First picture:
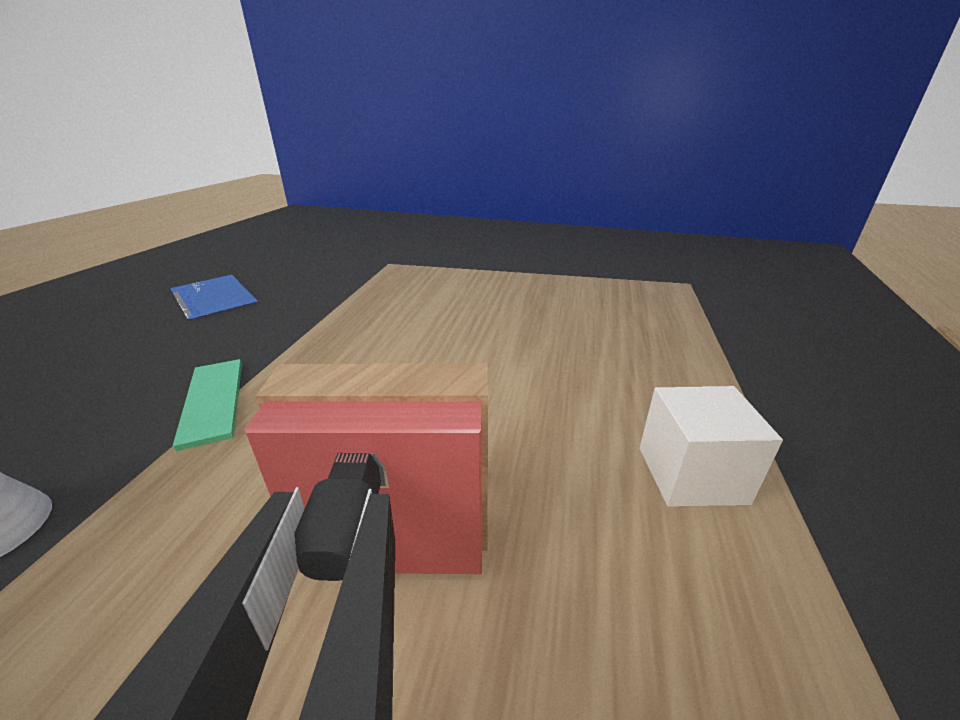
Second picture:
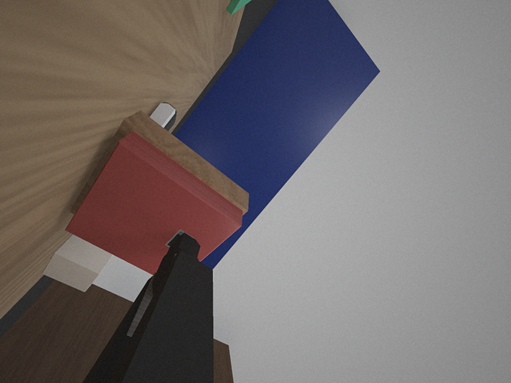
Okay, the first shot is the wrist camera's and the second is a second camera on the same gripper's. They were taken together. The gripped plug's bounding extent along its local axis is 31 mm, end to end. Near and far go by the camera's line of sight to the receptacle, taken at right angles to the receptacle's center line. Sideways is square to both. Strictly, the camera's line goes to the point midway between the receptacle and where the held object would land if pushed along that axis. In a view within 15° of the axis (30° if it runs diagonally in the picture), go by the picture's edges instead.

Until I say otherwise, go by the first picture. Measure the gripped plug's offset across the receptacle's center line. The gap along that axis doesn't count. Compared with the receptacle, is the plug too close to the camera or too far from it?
Too close
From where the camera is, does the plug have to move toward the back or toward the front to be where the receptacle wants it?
back
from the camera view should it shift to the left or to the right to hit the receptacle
to the right
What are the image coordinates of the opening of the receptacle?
[360, 471]
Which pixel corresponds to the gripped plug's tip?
[356, 467]
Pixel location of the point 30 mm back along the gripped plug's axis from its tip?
[325, 561]
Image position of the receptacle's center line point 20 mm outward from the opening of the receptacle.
[342, 529]
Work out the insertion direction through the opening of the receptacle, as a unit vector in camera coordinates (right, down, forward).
[0.02, -0.53, 0.85]
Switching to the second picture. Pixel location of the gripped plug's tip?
[186, 244]
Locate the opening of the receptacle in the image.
[183, 243]
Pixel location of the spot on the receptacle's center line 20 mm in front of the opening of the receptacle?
[172, 274]
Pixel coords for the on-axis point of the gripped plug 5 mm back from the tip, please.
[184, 251]
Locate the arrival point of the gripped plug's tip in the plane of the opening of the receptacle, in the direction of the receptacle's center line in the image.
[186, 244]
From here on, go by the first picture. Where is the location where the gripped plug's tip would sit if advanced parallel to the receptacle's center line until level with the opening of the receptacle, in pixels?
[356, 467]
